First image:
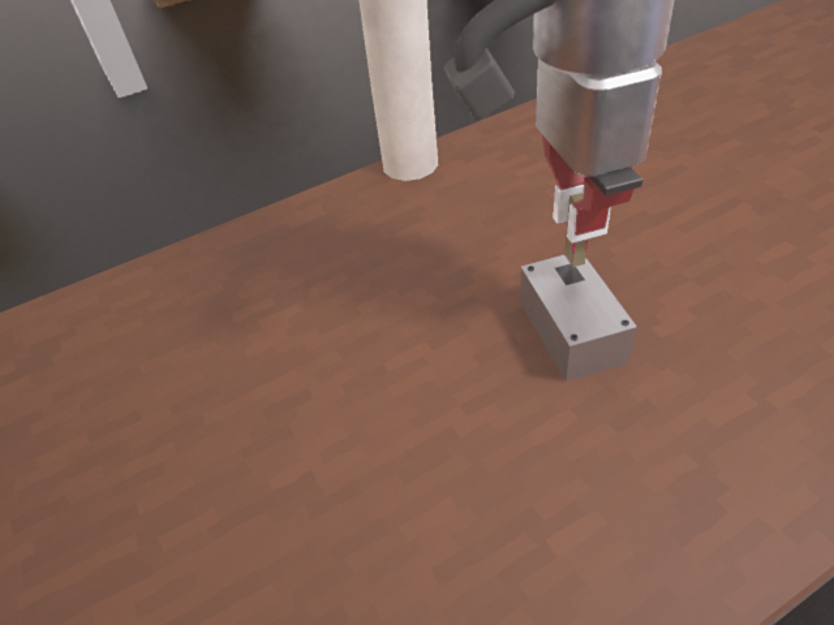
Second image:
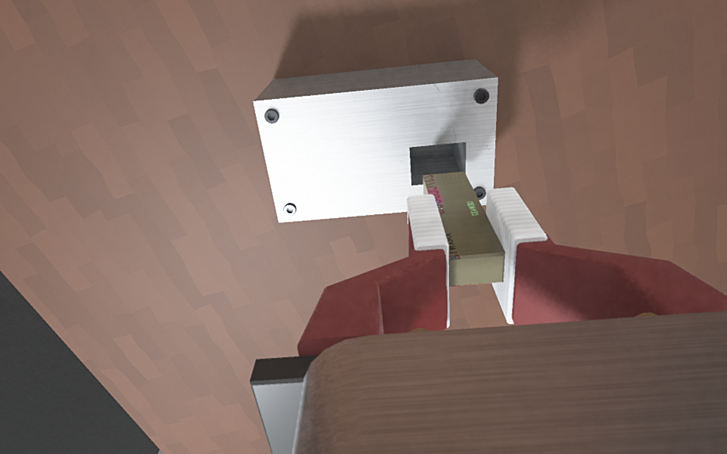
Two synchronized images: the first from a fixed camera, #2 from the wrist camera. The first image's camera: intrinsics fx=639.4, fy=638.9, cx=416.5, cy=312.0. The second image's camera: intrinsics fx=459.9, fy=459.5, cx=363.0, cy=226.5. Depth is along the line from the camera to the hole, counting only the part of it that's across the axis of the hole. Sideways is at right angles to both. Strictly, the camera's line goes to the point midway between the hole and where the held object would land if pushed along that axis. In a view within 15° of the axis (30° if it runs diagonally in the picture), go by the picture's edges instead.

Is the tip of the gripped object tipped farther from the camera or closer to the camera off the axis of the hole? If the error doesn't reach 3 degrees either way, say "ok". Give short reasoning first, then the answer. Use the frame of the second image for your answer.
If it were straight, the gripped object would be seen about 25° from end-on
It's seen about 26° from end-on
Its tail end leans 26 - 25 = 1° farther from the camera, so its tip points closer to the camera
Answer: ok
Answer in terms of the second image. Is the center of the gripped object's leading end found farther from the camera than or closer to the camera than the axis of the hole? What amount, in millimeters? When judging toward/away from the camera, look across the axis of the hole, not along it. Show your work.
The second image: tip at [443, 184], hole at [438, 164]
The first image: tip at [574, 260], hole at [569, 274]
Let g be the gap along the axis, d the offset away from the second image's camera, and s the offset to the right in the second image
s ≈ -0.6 mm
In the second image it looks 7.2 mm out along the axis: 0.39 g + 0.92 d = 7.2
In the first image it looks 9.9 mm out along the axis: 0.74 g + 0.49 d + 0.47 s = 9.9
Solving: g = 11.9 mm, d = 2.8 mm
Answer: 2.8 mm farther
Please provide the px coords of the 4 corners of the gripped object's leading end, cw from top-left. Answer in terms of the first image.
[565, 256], [575, 253], [583, 264], [573, 267]
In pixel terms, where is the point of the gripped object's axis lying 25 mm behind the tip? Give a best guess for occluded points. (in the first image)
[577, 232]
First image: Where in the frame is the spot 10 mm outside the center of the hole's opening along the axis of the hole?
[570, 263]
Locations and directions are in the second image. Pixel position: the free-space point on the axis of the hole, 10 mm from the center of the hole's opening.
[441, 174]
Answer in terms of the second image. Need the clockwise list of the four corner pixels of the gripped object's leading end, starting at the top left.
[424, 176], [462, 172], [462, 193], [425, 196]
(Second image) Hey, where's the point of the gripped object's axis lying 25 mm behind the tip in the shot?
[456, 218]
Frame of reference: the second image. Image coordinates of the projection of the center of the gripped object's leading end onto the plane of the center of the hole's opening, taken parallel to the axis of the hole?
[438, 171]
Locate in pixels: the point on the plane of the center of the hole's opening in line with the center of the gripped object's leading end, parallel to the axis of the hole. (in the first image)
[573, 272]
